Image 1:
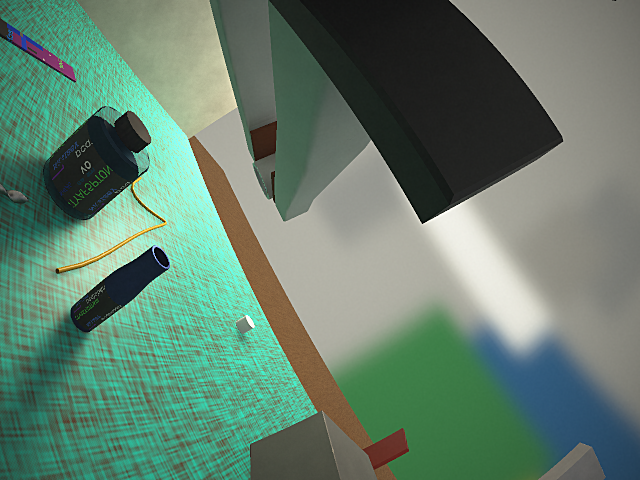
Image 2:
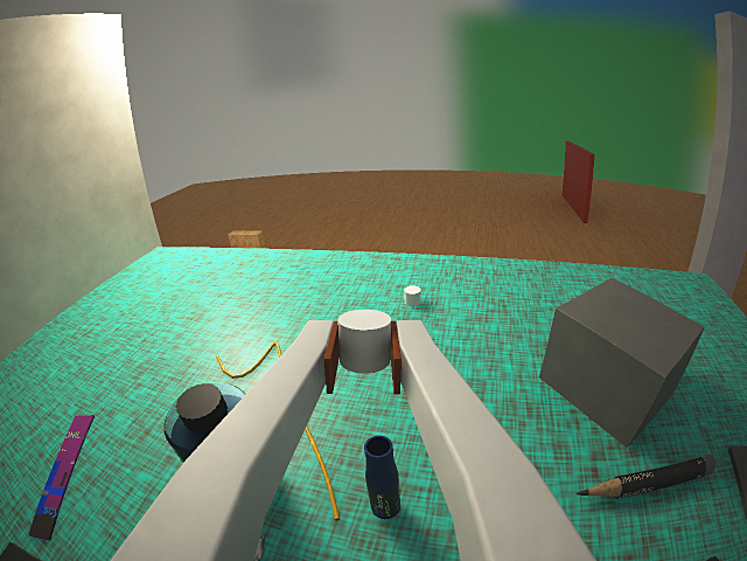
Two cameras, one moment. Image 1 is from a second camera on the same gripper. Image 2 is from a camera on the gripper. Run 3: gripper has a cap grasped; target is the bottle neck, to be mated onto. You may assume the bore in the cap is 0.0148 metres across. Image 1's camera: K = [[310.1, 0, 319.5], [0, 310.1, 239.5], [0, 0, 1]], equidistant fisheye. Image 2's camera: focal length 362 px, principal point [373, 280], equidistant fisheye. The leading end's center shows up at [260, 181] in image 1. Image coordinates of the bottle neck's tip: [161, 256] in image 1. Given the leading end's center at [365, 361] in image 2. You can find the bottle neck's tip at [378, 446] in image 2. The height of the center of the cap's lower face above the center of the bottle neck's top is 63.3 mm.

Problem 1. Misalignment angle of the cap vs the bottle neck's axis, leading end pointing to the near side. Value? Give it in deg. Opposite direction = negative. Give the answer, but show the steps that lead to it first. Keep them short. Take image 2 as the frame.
If it were straight, the cap would be seen about 49° from end-on
It's seen about 61° from end-on
Its rear end leans 61 - 49 = 12° to the far side, so its leading end points to the near side
Answer: +12
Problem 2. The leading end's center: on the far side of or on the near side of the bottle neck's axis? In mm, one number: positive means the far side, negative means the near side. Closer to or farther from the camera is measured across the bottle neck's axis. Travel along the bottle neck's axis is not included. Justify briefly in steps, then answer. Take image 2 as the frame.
Image 2: leading end at [365, 361], bottle neck at [378, 446]
Image 1: leading end at [260, 181], bottle neck at [161, 256]
Let g be the gap along the axis, d the offset away from image 2's camera, and s the offset to the right in image 2
s ≈ -1.3 mm
In image 2 it looks 31.5 mm out along the axis: 0.58 g + 0.81 d = 31.5
In image 1 it looks 54.6 mm out along the axis: 0.9 g + 0.41 d - 0.13 s = 54.6
Solving: g = 63.5 mm, d = -6.6 mm
Answer: -6.6
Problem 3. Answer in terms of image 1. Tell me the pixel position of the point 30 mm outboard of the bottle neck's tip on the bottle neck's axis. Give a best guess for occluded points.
[207, 224]
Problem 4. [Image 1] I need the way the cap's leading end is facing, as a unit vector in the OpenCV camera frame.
[-0.88, 0.42, -0.20]
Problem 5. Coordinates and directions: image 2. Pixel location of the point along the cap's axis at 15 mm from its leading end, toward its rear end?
[364, 323]
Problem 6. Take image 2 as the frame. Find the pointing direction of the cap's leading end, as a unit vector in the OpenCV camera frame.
[0.00, 0.96, 0.29]
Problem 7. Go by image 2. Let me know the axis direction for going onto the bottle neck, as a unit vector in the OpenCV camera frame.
[0.08, 0.88, 0.47]
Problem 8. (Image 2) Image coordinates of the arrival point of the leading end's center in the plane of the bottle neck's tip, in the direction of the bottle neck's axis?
[377, 457]
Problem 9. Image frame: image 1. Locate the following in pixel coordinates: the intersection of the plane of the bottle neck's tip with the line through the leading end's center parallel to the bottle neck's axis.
[153, 254]
